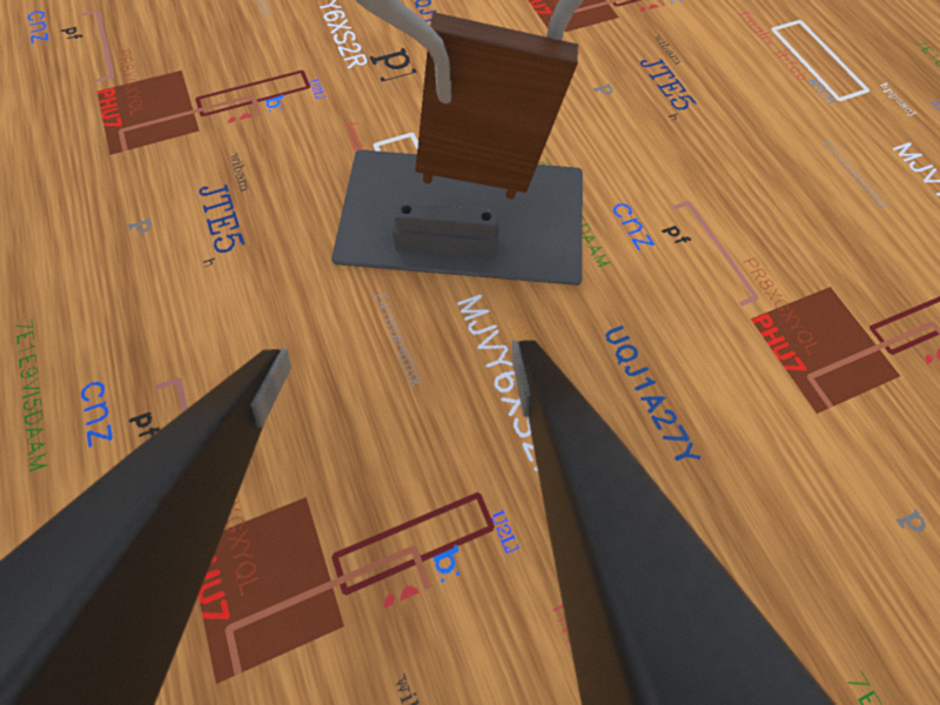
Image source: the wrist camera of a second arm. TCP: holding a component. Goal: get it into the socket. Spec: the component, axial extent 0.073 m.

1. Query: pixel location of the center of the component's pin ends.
[469, 188]
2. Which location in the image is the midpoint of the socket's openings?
[446, 213]
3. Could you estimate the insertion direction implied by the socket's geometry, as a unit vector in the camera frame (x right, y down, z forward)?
[-0.02, 0.41, 0.91]
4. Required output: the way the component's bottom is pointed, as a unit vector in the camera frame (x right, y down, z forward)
[-0.16, 0.37, 0.92]
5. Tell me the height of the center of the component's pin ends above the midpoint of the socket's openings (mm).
14
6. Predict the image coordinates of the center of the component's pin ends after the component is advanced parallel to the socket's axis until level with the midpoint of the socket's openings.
[468, 209]
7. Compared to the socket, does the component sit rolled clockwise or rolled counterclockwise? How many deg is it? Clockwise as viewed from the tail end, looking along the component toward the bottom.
0.6 degrees clockwise
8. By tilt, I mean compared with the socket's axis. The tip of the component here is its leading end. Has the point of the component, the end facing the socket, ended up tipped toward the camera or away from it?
Away from it
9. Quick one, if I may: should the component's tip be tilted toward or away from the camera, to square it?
Toward
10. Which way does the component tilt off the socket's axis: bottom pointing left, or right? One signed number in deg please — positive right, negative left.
-7.8
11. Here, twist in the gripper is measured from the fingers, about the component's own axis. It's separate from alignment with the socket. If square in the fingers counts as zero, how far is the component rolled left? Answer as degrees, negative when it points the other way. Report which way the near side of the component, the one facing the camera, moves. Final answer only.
24.1
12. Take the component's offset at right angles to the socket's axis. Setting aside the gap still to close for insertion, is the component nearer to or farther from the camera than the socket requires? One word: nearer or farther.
farther
